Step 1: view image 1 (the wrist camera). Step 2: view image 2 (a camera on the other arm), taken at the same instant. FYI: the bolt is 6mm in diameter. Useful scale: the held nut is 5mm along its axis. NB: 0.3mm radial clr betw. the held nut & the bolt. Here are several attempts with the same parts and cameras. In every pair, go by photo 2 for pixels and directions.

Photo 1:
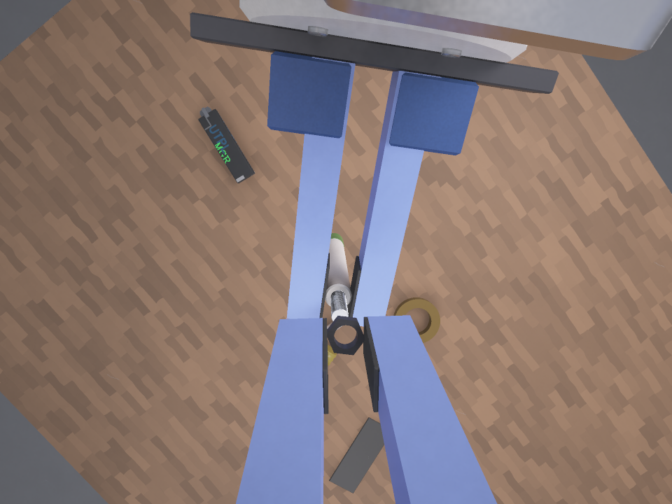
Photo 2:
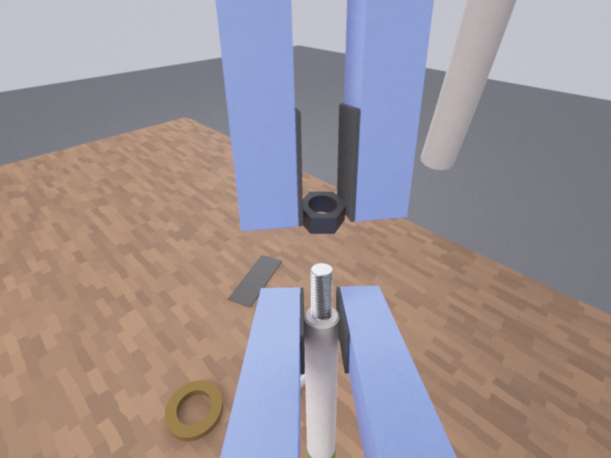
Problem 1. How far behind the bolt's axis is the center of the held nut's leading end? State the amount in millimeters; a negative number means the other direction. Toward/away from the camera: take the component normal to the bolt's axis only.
-3.5

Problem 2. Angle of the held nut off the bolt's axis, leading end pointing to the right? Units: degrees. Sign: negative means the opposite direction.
-3.2
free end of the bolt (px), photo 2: (321, 268)
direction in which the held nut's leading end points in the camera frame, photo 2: [-0.03, 0.74, 0.68]

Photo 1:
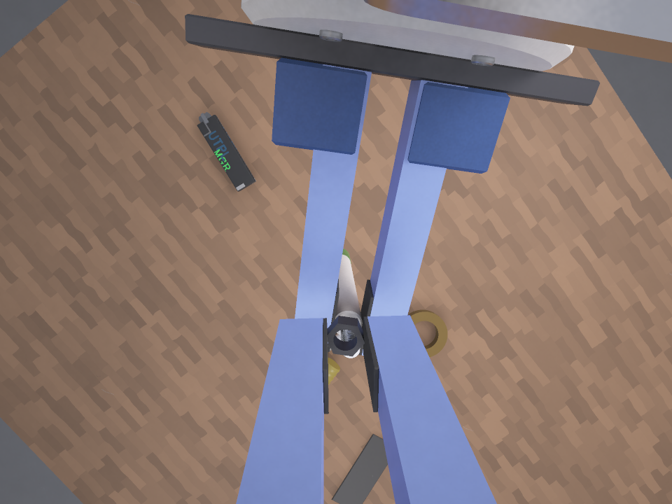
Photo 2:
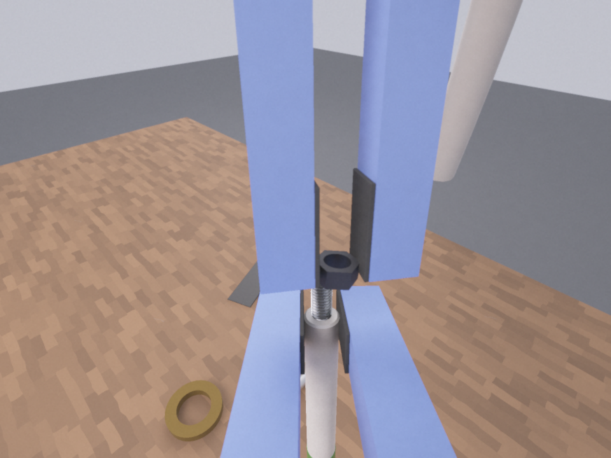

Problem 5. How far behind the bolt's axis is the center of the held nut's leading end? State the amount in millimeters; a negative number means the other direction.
-7.2

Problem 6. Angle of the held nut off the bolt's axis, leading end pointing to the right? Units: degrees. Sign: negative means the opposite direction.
-5.0
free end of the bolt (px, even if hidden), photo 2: (321, 268)
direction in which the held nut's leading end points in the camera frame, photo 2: [-0.07, 0.89, 0.45]

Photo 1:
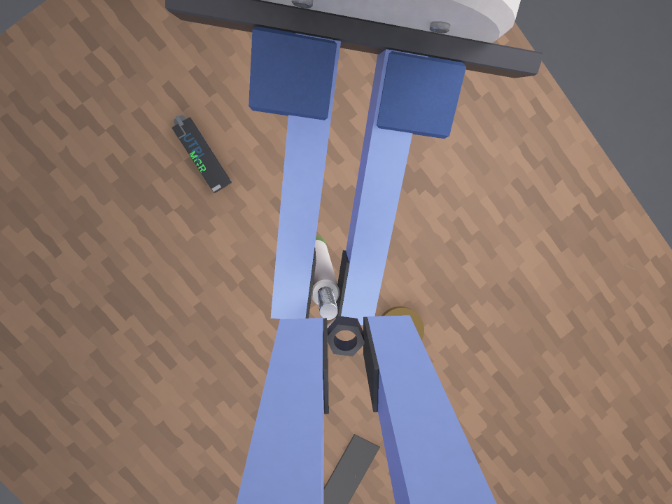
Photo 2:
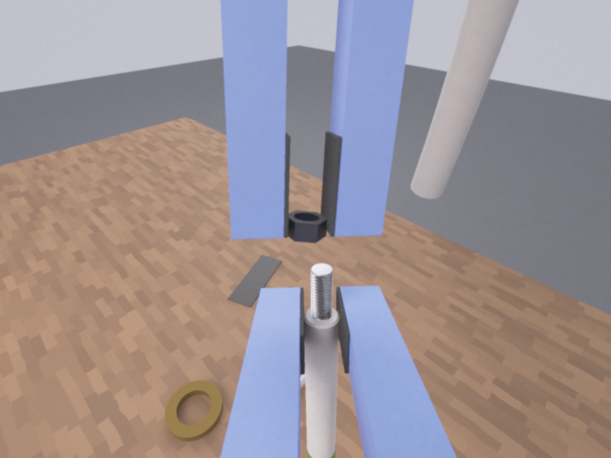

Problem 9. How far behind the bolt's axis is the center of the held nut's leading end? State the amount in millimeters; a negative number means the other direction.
1.3

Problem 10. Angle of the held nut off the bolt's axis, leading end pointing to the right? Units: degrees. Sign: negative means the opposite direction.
-6.5
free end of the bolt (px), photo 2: (321, 268)
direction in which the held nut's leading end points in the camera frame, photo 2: [-0.10, 0.93, 0.36]

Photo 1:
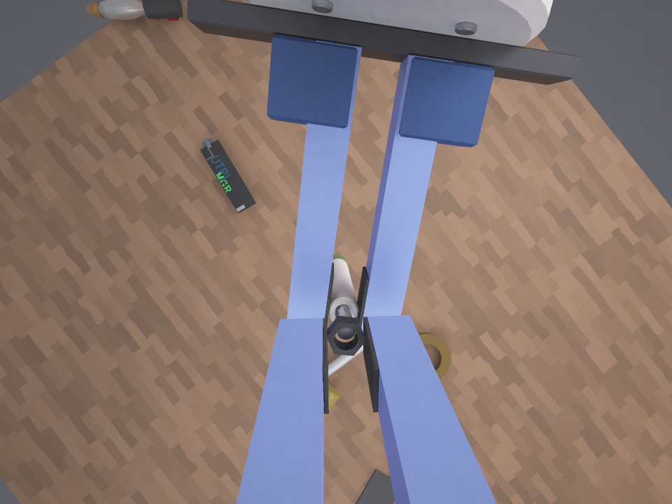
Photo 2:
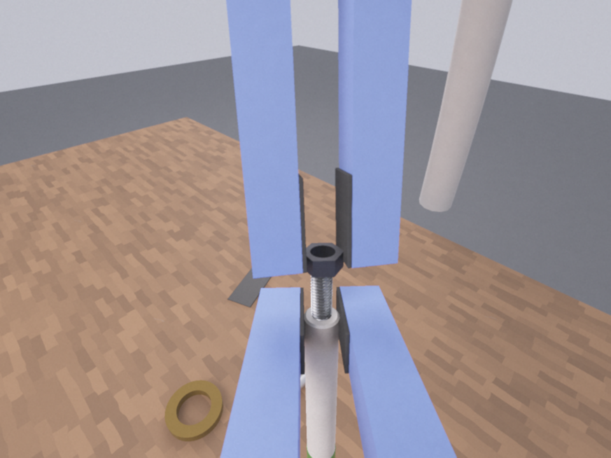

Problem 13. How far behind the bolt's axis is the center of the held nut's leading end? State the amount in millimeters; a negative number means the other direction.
0.2

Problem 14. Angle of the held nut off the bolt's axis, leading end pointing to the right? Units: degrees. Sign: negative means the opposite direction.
0.0
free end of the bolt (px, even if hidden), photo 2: (321, 268)
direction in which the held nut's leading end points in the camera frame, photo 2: [0.02, 0.90, 0.43]

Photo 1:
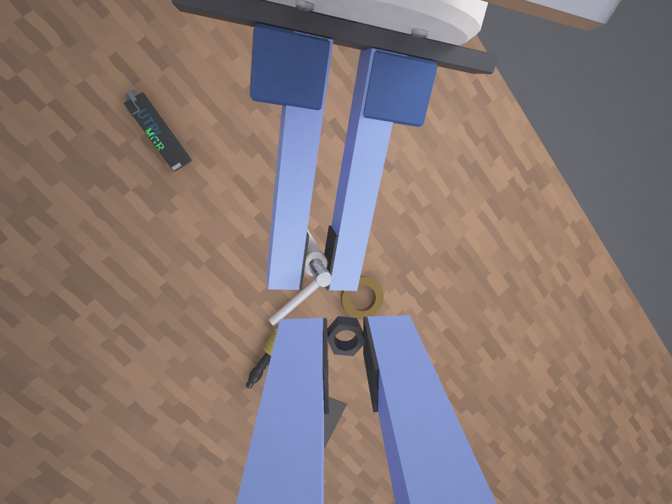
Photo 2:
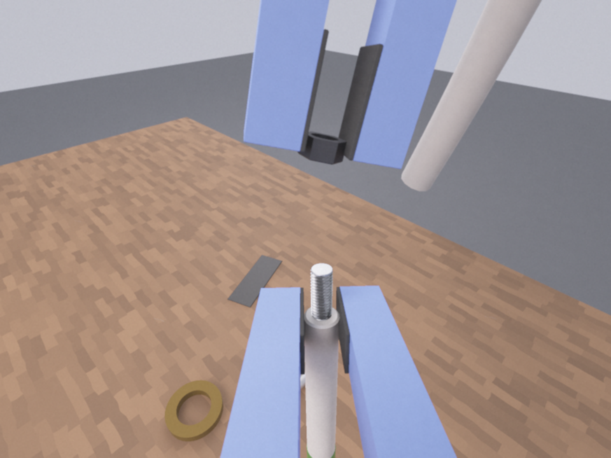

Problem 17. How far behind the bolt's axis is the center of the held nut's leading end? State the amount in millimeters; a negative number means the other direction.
3.9

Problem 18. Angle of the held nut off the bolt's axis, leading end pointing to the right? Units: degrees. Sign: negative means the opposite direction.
-12.6
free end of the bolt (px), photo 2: (321, 268)
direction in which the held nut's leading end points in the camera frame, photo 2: [-0.20, 0.89, 0.41]
